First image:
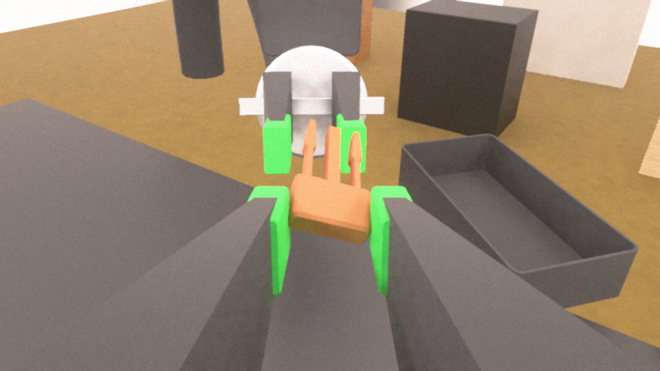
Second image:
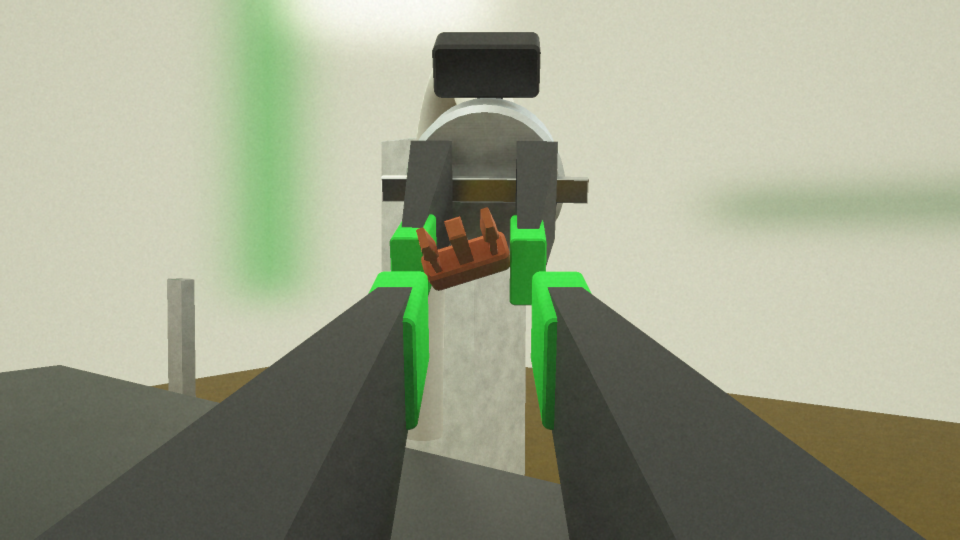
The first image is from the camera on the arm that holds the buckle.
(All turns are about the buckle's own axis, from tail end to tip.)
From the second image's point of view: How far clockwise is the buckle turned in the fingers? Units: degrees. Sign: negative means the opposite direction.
-18
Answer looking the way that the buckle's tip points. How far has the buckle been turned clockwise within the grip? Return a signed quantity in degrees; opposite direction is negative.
18
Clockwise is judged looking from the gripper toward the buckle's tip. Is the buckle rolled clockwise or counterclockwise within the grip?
clockwise
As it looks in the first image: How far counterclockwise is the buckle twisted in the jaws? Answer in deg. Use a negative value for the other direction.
-18
